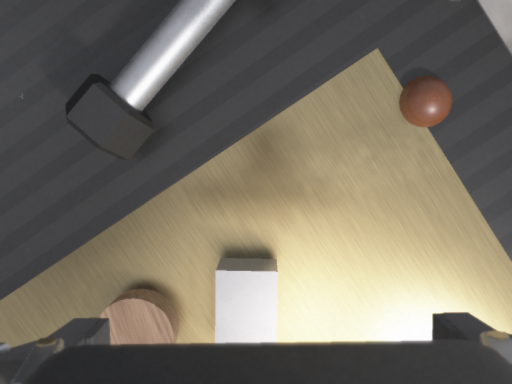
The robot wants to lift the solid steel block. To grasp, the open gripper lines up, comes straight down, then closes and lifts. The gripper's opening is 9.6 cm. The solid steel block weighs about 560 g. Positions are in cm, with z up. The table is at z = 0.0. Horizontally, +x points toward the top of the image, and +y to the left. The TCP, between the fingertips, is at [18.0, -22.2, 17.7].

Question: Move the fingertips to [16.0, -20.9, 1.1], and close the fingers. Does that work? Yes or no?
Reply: Yes
